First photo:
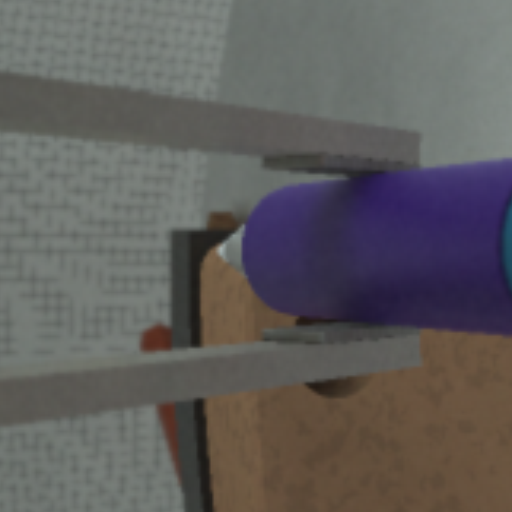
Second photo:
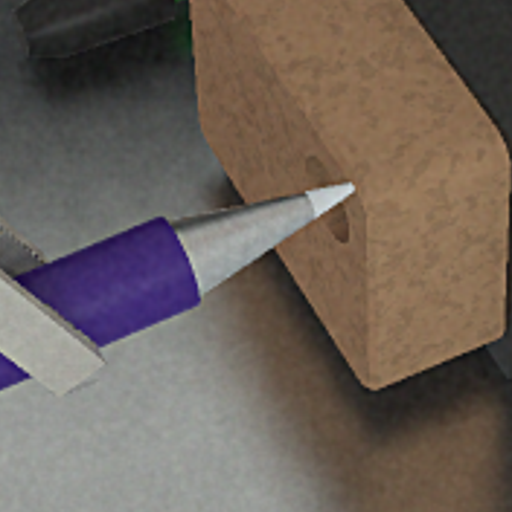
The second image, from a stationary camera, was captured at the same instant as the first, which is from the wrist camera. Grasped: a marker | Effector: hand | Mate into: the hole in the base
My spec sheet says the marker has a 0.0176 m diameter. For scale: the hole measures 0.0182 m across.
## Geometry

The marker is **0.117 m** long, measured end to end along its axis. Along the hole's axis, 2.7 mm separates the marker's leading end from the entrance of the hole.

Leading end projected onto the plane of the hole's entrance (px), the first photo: (217, 251)
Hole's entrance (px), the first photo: (337, 345)
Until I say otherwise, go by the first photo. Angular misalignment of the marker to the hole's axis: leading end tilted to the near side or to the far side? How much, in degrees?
Near side, 1 degree
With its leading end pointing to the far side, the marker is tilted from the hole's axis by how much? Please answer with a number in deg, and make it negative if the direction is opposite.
-1
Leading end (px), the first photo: (222, 251)
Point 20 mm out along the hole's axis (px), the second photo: (232, 237)
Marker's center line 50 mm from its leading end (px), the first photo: (339, 249)
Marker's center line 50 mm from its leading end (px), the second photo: (101, 293)
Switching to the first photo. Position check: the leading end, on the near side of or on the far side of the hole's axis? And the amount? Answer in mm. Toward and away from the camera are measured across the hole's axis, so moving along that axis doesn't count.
Near side, 24.3 mm
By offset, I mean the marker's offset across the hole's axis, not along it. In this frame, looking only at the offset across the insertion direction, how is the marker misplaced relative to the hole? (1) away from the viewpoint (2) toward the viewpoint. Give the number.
2
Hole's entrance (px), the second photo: (327, 199)
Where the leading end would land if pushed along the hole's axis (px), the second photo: (365, 181)
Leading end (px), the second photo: (351, 187)
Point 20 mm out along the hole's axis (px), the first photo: (383, 353)
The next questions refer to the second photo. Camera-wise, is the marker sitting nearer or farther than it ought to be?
nearer
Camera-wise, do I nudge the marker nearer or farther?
farther
